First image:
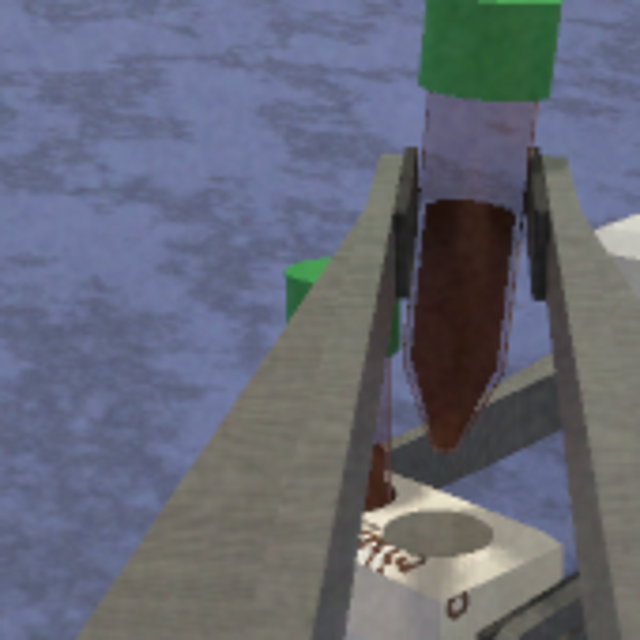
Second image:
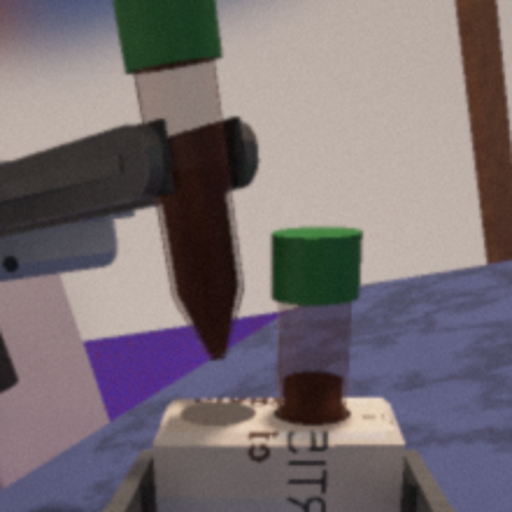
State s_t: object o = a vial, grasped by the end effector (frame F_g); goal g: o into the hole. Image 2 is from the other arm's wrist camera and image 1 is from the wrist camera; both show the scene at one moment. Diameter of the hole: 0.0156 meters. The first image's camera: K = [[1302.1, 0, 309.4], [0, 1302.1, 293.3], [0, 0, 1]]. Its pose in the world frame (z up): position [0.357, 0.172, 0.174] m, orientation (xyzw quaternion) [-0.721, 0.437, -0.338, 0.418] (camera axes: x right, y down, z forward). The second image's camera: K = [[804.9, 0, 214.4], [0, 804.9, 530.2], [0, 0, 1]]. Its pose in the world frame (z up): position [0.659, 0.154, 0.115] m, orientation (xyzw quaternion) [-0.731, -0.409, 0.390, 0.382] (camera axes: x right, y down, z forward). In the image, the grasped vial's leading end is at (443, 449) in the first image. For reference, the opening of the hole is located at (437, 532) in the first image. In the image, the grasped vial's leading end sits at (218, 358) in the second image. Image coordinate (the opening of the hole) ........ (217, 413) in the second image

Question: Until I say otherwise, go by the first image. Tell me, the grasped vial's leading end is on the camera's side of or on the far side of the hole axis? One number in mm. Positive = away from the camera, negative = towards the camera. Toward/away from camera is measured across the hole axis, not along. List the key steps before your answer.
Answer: The first image: tip at (443, 449), hole at (437, 532)
The second image: tip at (218, 358), hole at (217, 413)
Let g be the gap along the axis, d the offset away from the first image's camera, and s the offset to the right in the first image
s ≈ 0.8 mm
In the first image it looks 11.3 mm out along the axis: 0.91 g + 0.42 d = 11.3
In the second image it looks 10.6 mm out along the axis: 0.95 g - 0.25 d - 0.2 s = 10.6
Solving: g = 11.7 mm, d = 1.5 mm
Answer: 1.5

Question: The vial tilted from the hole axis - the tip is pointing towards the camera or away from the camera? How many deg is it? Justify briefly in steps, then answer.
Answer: If it were straight, the vial would be seen about 69° from end-on
It's seen about 65° from end-on
Its back end leans 69 - 65 = 4° towards the camera, so its tip points away from the camera
Answer: 4° away

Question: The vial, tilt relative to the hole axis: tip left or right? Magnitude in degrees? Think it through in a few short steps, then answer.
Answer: Tip at (443, 449)
50 mm back along its center line: (483, 89)
If it were straight, that would be at (447, 83)
The difference has a component of 36.0 px right
At about 7.93 px/mm, that's 36.0 / 7.93 = 4.5 mm
Its back end leans asin(4.5 / 50) = 5° that way, so its tip points left
Answer: 5° left
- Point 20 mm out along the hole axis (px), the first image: (438, 396)
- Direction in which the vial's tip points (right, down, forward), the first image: [-0.07, 0.94, 0.33]
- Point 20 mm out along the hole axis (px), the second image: (215, 313)
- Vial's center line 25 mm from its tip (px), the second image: (197, 223)
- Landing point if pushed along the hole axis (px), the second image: (219, 415)
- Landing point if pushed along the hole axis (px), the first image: (443, 528)

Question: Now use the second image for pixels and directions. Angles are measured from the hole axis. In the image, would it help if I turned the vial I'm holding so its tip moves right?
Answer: No

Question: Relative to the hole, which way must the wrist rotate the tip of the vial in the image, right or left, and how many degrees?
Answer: Left, 7 degrees

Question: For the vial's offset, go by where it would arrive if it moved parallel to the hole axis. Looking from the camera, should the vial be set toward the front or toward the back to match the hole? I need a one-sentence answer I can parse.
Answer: It should be set toward the back.

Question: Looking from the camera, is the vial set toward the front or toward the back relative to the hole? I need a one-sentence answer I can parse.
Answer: It is set toward the front.
